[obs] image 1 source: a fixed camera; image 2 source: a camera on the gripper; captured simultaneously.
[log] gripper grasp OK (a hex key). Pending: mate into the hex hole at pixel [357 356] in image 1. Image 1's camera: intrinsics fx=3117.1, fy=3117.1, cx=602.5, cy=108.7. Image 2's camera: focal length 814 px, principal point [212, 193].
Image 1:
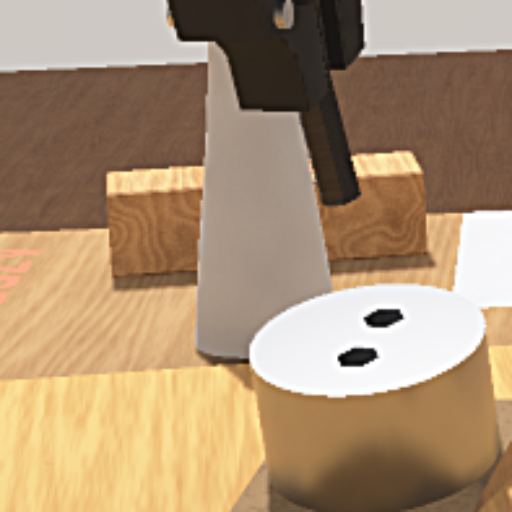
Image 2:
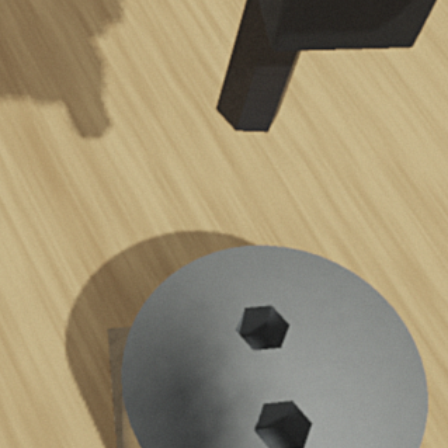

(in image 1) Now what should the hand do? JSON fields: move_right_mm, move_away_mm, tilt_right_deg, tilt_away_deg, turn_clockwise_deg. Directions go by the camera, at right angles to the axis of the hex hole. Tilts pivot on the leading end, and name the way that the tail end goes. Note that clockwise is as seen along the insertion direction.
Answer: {"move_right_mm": -1.2, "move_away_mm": 10.2, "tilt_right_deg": 6, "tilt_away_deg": -3, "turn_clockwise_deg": -1}
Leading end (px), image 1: [341, 199]
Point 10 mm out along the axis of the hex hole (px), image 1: [350, 305]
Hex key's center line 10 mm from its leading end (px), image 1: [327, 144]
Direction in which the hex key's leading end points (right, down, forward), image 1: [0.20, 0.91, 0.35]
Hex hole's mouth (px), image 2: [262, 327]
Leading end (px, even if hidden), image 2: [246, 113]
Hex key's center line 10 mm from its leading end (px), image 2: [268, 47]
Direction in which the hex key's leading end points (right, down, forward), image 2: [-0.19, 0.61, 0.77]
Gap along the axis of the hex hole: 35 mm
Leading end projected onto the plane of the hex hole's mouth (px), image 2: [219, 276]
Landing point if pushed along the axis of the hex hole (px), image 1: [368, 382]
